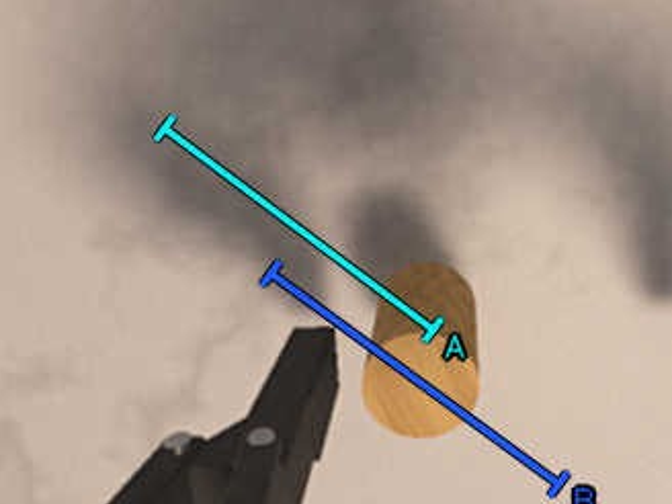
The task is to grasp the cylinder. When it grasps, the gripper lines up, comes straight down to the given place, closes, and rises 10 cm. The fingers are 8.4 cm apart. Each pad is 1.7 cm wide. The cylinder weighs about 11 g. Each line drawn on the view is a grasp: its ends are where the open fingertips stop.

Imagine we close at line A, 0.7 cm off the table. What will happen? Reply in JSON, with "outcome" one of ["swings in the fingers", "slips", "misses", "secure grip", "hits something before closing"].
{"outcome": "hits something before closing"}
